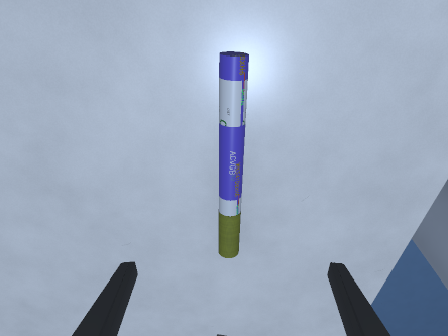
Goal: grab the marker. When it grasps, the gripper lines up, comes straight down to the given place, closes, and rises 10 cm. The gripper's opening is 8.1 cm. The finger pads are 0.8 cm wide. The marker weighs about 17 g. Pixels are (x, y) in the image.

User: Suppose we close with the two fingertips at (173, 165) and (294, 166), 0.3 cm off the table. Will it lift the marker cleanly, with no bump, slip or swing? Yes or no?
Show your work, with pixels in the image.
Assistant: Way in: clear.
The fingers overlap it by 1.3 cm from their tips.
Width at the pads: 1.5 cm
Once gripped, the pads press on it head-on.
Weight: about 17 g
Center of mass: (230, 172), 0.2 cm horizontally from the middle of where it's gripped
The pads can hold that.
Answer: Yes
